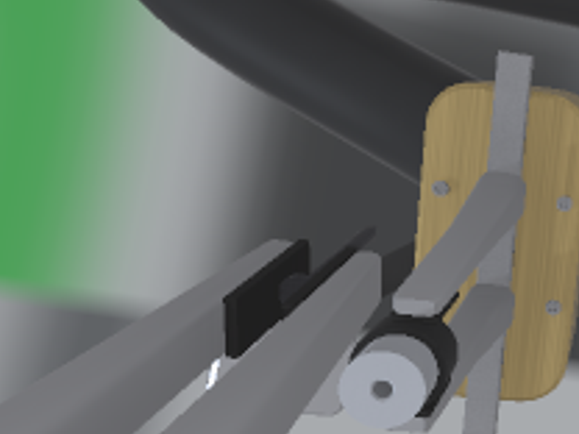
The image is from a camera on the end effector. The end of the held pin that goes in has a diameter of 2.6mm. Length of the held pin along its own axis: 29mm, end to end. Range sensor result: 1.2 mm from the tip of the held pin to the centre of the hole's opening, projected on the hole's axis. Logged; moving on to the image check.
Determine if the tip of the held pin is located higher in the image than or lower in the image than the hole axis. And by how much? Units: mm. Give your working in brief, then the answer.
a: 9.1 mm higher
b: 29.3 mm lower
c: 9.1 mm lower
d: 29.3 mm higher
Tip at [375, 226], hole at [382, 390]
Gap along the axis ≈ 1.2 mm
Pushed straight in, it lands at [377, 225]
Its miss has a component of 164.8 px up in the image
Scale that way ≈ 5.63 px/mm
Offset = 164.8 / 5.63 = 29.3 mm
Final answer: d
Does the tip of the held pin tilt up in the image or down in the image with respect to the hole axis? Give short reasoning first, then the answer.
Tip at [375, 226]
10 mm back along its center line: [352, 247]
If it were straight, that would be at [359, 237]
The difference has a component of 10.6 px down in the image
At about 6.23 px/mm, that's 10.6 / 6.23 = 1.7 mm
Its rear end leans asin(1.7 / 10) = 10° that way, so its tip points up in the image
Final answer: Up
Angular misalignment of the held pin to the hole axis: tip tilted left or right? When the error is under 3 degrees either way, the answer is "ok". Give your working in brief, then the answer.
Tip at [375, 226]
10 mm back along its center line: [352, 247]
If it were straight, that would be at [359, 237]
The difference has a component of 8.0 px left
At about 6.81 px/mm, that's 8.0 / 6.81 = 1.2 mm
Its rear end leans asin(1.2 / 10) = 7° that way, so its tip points right
Final answer: Right
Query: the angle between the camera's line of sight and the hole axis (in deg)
23
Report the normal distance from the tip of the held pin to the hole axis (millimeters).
29.3
